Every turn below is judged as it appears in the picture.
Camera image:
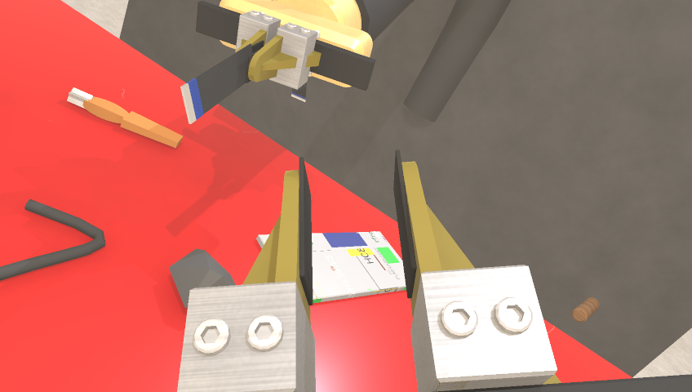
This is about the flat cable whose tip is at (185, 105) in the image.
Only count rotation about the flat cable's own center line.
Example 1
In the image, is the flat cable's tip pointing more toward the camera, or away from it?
toward

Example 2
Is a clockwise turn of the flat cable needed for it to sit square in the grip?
yes
